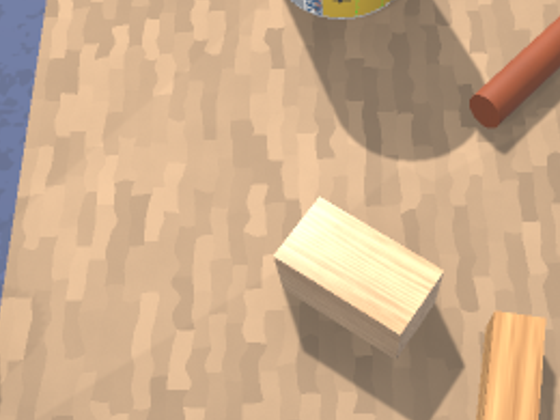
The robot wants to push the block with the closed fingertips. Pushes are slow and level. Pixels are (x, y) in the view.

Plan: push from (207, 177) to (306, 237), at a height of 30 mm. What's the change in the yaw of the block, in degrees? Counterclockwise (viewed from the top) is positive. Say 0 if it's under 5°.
0
